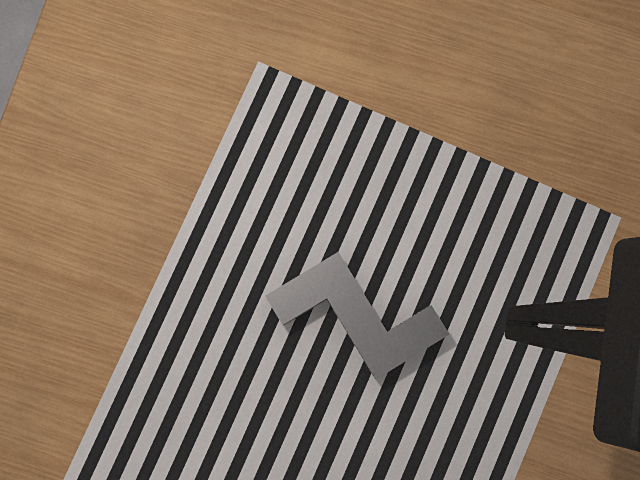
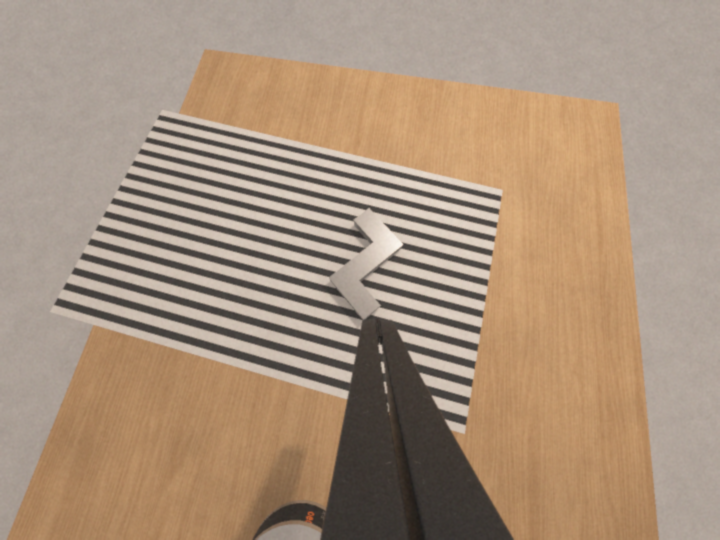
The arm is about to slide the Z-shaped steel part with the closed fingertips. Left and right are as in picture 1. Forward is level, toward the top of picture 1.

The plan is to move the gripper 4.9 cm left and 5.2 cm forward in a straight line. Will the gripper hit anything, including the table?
No.
